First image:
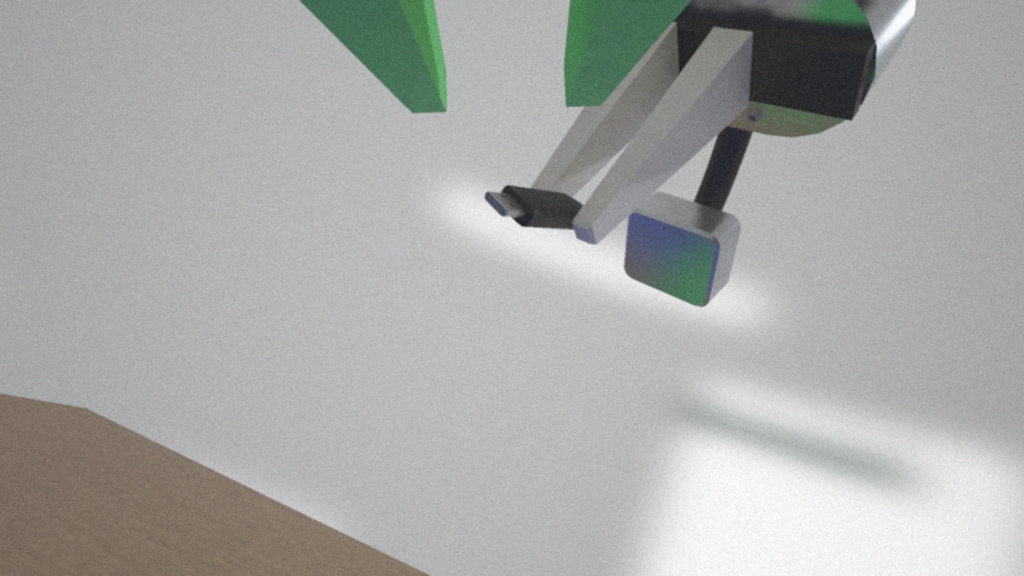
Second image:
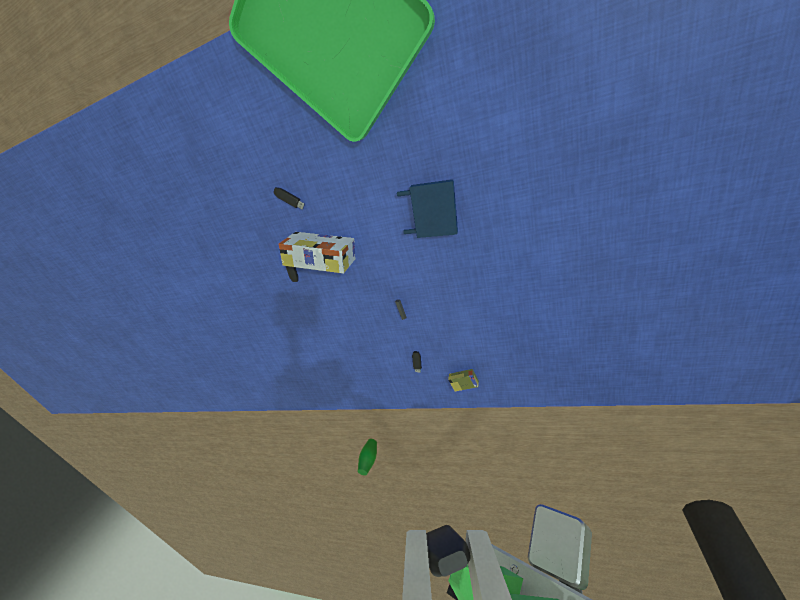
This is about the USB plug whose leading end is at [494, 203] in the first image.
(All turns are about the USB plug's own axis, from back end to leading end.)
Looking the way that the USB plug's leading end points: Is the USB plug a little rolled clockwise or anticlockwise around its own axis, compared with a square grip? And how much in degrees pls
Anticlockwise, 18.5 degrees
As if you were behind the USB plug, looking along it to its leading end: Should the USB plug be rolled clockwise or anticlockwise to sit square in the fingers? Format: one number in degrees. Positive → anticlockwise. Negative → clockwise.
-18.5
